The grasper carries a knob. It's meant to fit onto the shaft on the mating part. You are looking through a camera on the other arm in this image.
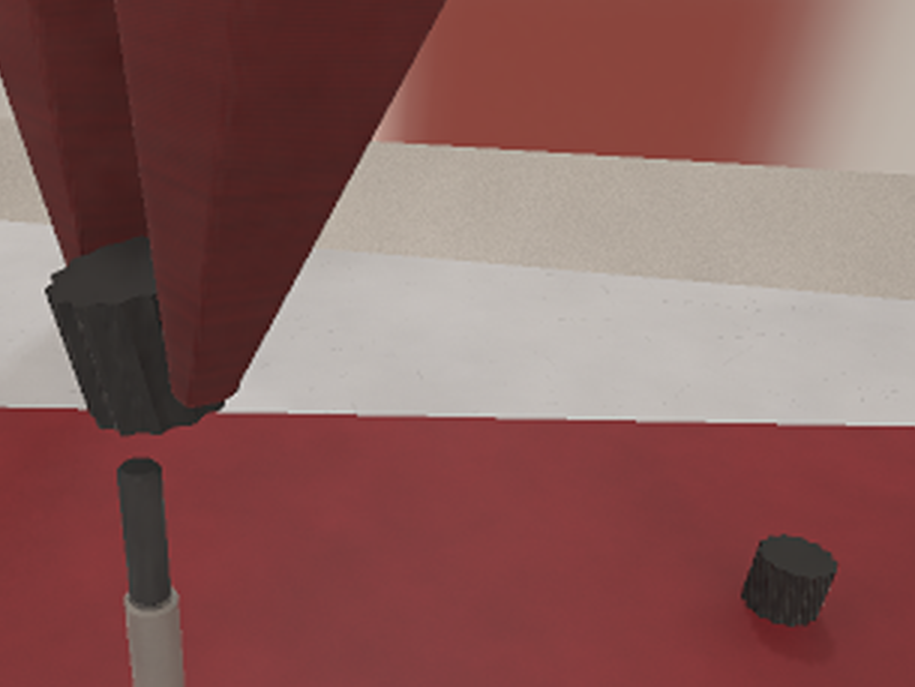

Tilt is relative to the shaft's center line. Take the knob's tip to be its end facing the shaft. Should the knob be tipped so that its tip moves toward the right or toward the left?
Its tip should move toward the left.

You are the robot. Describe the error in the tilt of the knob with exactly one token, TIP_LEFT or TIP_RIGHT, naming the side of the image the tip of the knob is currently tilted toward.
TIP_RIGHT

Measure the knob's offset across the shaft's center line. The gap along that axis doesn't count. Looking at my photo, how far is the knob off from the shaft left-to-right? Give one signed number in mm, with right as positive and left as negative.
+4.1 mm

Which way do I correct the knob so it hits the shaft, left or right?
left
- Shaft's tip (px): (138, 465)
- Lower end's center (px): (165, 392)
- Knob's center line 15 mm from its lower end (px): (131, 280)
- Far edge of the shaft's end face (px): (138, 457)
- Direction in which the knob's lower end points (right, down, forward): [0.18, 0.79, 0.59]
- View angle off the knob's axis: 62°
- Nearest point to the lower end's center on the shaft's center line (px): (132, 400)
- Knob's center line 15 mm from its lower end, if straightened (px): (157, 275)
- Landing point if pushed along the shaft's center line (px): (170, 457)
